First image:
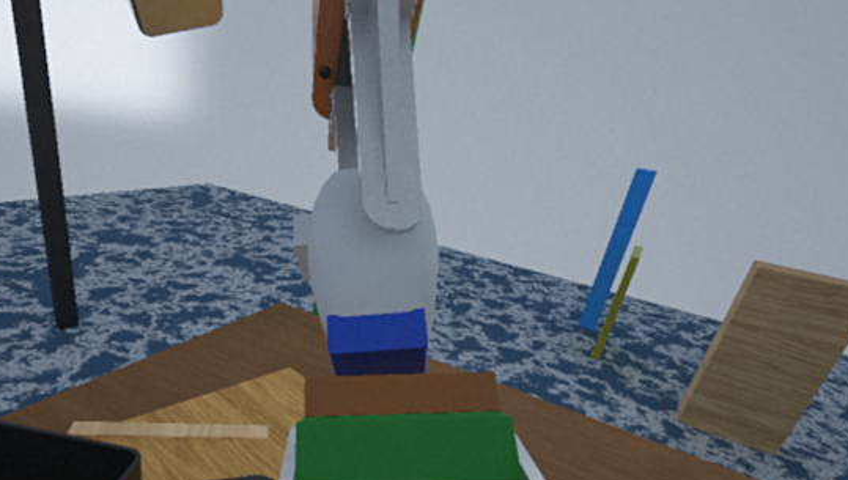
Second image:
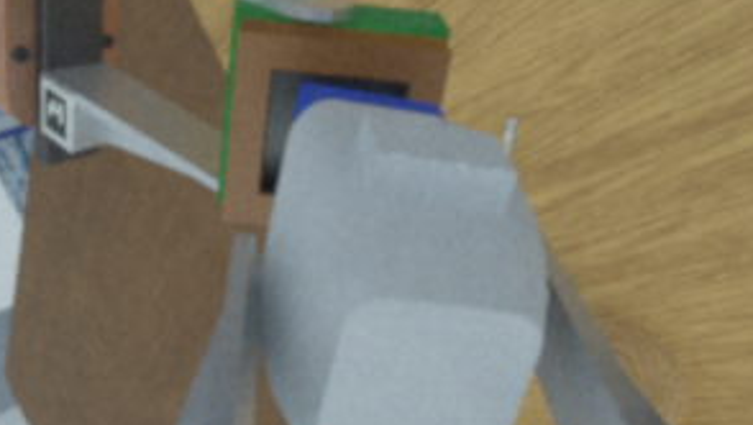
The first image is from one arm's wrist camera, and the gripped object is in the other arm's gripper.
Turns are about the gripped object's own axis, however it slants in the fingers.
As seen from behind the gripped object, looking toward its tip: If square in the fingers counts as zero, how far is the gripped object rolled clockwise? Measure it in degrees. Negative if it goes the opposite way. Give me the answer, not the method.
14

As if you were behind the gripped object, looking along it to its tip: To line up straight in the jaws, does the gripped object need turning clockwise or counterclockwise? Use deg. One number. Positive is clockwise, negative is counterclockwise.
-14

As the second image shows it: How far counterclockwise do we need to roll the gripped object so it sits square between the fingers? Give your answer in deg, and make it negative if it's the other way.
14
